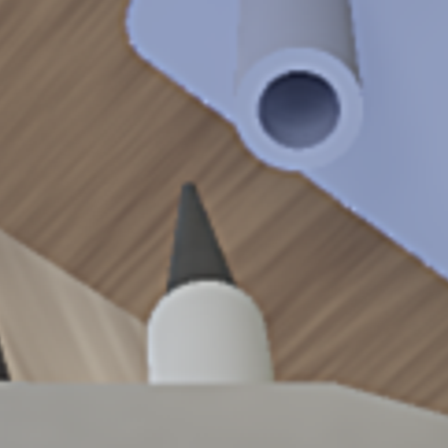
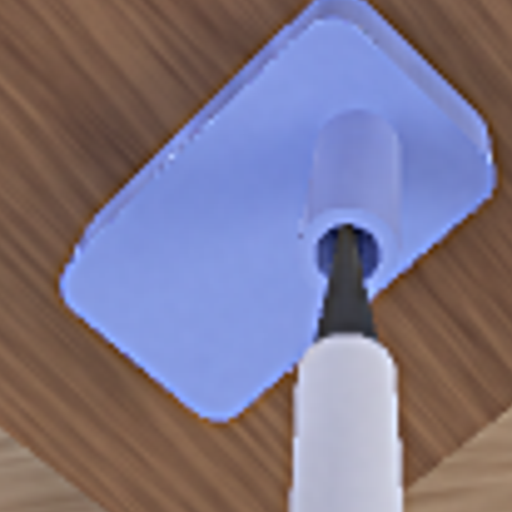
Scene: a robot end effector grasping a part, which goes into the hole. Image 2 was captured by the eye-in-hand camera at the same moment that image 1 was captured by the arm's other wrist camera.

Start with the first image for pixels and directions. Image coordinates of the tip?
[188, 189]
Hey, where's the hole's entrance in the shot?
[298, 110]
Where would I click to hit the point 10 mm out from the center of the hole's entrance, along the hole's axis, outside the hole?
[300, 145]
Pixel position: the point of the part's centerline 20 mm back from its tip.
[198, 269]
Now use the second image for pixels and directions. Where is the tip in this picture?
[346, 228]
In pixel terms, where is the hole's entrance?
[347, 254]
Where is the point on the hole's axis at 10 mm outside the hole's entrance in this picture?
[344, 283]
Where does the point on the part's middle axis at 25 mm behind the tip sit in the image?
[346, 332]
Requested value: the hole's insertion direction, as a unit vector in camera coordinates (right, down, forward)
[0.00, -0.60, 0.80]
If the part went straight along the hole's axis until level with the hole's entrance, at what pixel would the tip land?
[351, 177]
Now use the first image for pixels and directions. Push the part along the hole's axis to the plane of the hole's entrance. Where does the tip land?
[195, 118]
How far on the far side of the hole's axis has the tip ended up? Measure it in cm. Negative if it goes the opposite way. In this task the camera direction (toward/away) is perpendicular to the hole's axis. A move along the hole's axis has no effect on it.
0.1
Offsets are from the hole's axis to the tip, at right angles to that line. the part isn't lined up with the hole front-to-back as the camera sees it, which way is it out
back, away from the camera
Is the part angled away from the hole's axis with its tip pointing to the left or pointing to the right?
left
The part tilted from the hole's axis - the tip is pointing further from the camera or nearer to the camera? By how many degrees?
3.0 degrees further
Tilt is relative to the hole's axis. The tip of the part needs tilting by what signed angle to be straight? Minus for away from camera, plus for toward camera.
+3.0°
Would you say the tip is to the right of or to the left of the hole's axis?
left
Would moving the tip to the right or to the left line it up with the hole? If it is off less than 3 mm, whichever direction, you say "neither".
right
